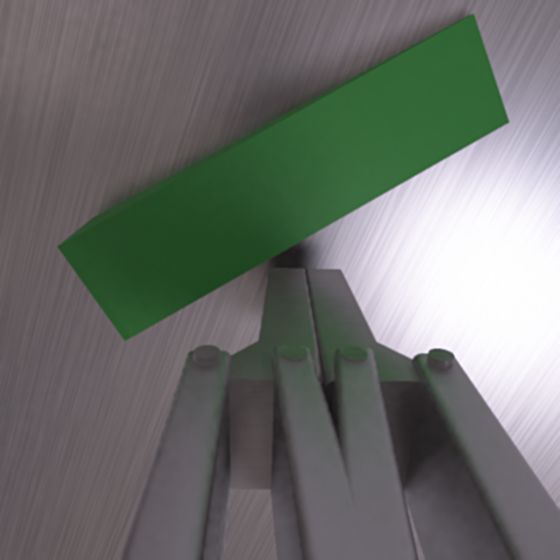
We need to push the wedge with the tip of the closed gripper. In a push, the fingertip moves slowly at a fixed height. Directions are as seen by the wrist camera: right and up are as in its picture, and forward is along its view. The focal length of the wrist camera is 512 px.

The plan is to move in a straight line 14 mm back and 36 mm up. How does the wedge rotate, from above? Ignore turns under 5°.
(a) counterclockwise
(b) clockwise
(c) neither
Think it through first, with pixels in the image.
The push goes from [303, 309] to [306, 166].
In the image, it goes mostly up.
The center of mass is at [243, 202].
The push's line passes right of the center of mass.
Pushing up, right of the center of mass, turns it counterclockwise.
Answer: a
